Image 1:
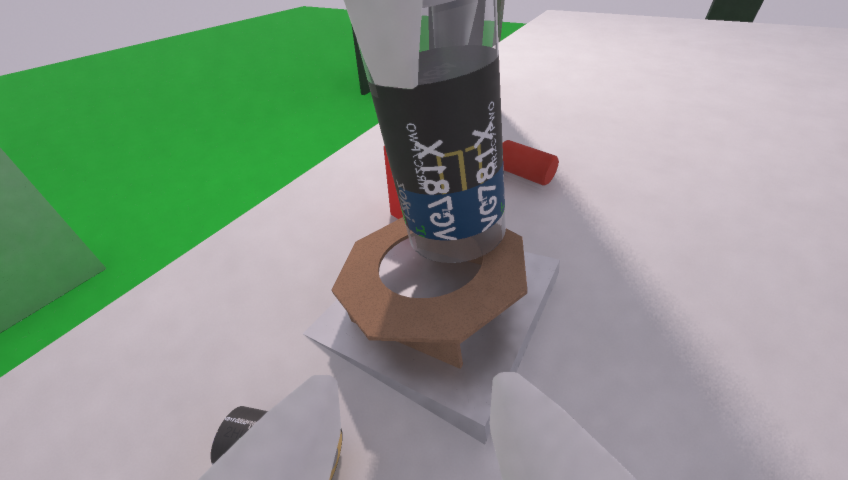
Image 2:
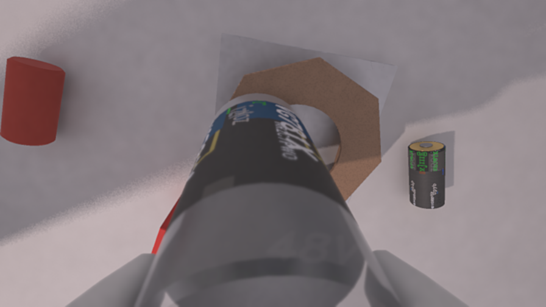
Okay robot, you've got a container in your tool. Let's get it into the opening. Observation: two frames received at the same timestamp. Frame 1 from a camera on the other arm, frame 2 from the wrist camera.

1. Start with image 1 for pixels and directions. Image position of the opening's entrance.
x=429, y=259
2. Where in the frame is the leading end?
x=456, y=231
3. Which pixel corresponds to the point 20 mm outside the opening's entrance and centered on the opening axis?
x=424, y=232
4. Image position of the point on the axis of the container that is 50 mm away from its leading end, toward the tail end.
x=446, y=161
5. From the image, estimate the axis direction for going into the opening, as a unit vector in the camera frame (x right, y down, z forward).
[0.16, 0.79, 0.59]
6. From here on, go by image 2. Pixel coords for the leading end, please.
x=257, y=139
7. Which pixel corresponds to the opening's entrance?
x=294, y=150
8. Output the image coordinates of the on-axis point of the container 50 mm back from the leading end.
x=259, y=180
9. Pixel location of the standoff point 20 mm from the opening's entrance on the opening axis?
x=298, y=164
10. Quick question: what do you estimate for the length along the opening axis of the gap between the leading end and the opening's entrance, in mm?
3.7 mm
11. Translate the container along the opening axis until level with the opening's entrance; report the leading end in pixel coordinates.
x=257, y=137
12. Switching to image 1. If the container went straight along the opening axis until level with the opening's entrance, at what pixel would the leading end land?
x=457, y=236
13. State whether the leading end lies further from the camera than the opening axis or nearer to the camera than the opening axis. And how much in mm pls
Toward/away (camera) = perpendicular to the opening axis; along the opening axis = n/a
Further, 18.5 mm
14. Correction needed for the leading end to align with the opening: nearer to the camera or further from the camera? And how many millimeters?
Nearer, 18.5 mm
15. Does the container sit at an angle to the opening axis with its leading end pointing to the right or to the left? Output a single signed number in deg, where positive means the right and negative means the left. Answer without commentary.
1.0
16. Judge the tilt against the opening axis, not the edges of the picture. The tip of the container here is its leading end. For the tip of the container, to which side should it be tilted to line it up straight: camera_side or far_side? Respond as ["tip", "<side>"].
["tip", "camera_side"]
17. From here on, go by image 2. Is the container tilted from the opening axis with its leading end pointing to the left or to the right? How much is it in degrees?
Left, 2.6 degrees
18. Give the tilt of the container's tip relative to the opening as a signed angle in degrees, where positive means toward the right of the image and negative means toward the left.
-2.6°
